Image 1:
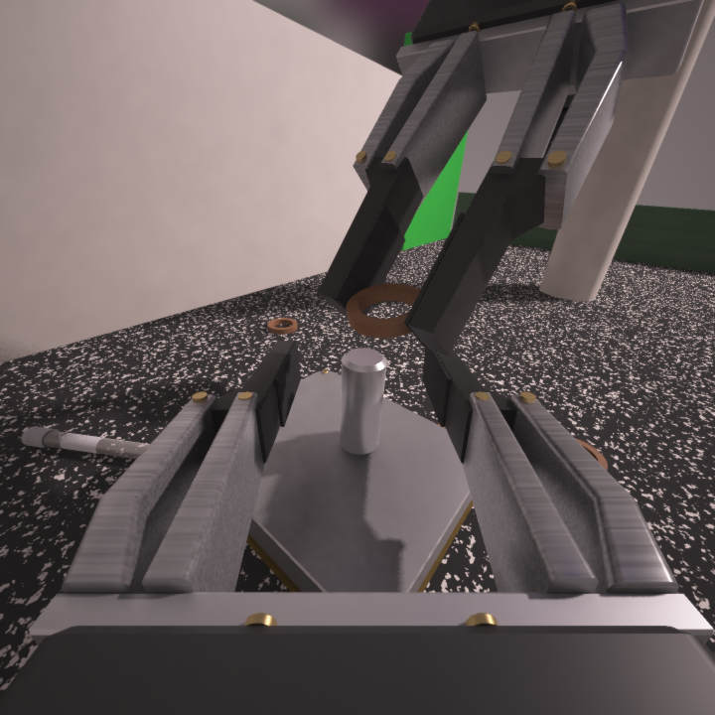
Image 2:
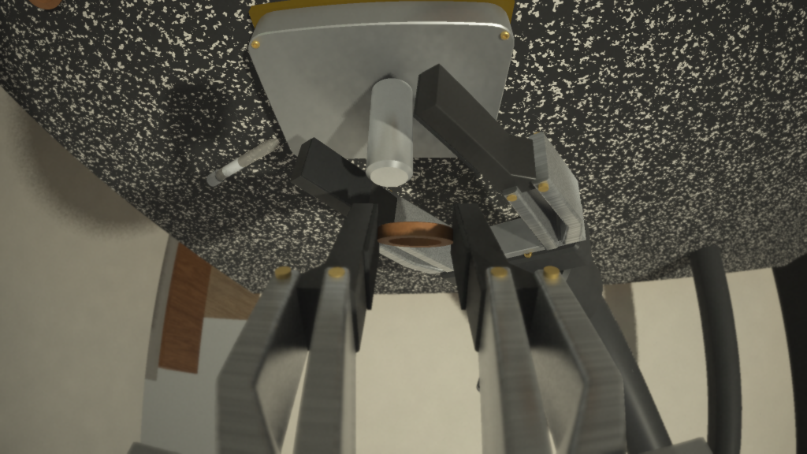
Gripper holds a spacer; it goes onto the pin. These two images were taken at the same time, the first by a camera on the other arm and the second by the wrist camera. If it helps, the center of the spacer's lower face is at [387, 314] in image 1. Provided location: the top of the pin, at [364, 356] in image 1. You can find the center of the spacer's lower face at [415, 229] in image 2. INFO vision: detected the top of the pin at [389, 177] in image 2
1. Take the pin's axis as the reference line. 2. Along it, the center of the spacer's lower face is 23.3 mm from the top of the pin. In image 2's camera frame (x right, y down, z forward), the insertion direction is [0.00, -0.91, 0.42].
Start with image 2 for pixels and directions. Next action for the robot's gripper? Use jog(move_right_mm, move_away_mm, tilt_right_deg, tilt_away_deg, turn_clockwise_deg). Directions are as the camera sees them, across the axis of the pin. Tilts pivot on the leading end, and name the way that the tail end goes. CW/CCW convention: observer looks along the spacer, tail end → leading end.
jog(-11.0, -1.4, 1, -14, 0)
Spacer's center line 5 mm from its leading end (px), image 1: [386, 303]
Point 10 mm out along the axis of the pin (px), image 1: [365, 335]
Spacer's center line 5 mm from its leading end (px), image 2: [415, 241]
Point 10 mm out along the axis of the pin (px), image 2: [388, 198]
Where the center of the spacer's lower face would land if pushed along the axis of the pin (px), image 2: [415, 179]
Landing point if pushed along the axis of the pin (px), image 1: [382, 367]
